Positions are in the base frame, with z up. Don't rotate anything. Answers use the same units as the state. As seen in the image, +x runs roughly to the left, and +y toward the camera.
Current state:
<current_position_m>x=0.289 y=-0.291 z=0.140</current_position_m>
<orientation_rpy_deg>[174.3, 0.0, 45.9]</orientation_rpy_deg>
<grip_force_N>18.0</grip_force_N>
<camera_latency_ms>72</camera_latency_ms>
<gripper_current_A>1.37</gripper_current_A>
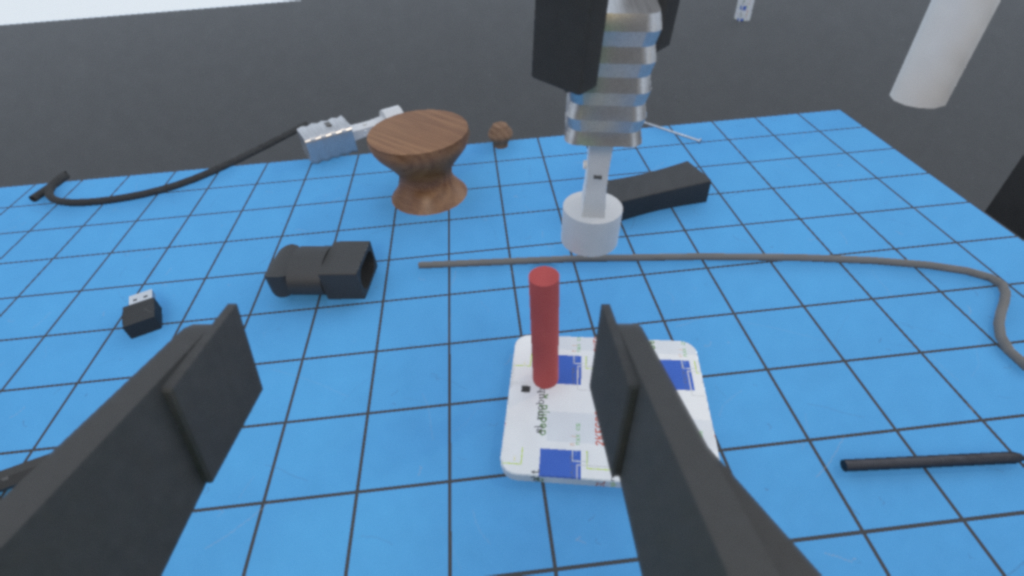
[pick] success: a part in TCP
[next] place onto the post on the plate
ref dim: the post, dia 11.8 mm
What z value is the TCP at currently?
0.140 m
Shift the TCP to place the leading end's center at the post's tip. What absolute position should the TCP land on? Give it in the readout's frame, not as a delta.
x=0.308 y=-0.276 z=0.135
